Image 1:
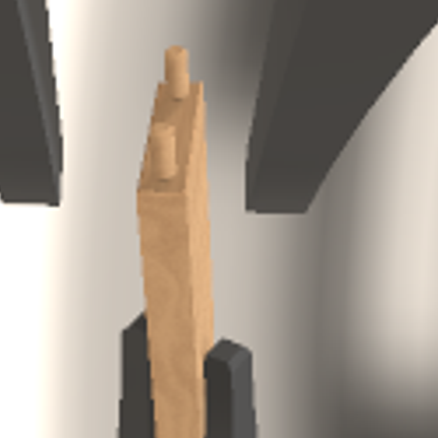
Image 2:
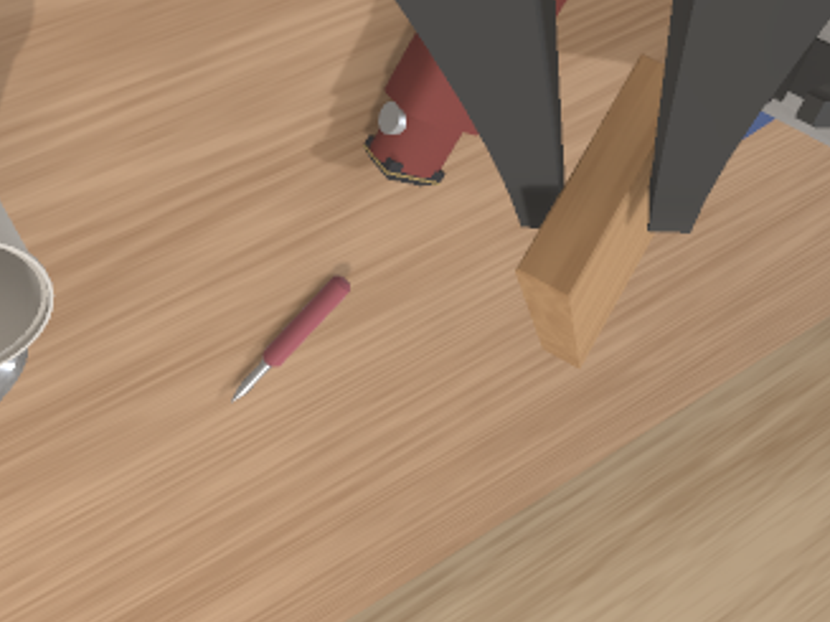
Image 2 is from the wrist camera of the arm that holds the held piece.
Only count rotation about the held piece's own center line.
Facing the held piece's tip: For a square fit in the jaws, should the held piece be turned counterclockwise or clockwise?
clockwise

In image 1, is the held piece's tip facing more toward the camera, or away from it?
toward
